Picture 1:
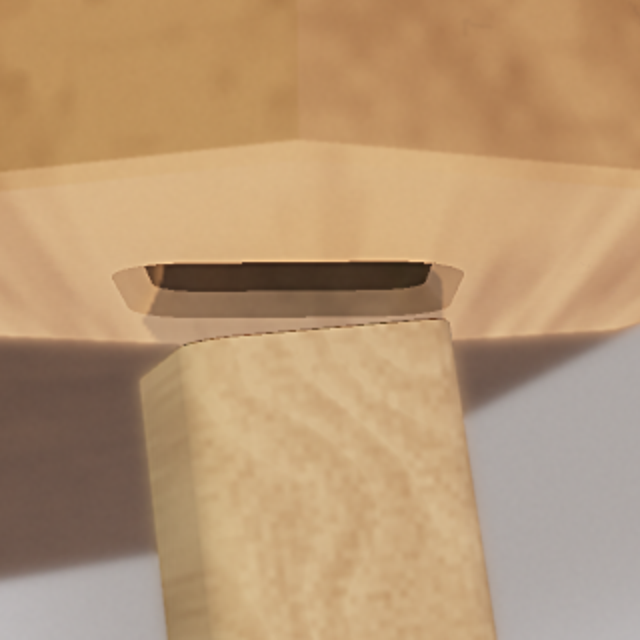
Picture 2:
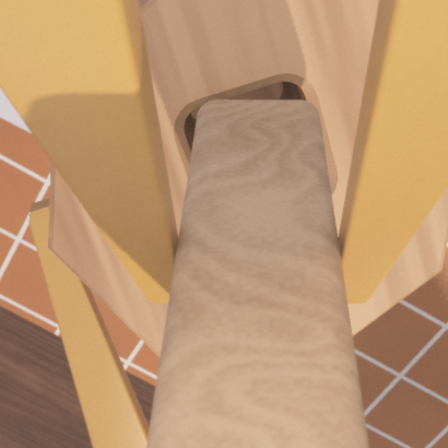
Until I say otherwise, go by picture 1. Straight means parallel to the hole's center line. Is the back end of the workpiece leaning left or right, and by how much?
Right, 6.9°
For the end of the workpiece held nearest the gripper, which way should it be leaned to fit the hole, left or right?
left
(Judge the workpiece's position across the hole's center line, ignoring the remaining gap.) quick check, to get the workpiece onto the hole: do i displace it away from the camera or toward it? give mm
toward the camera, 1.0 mm
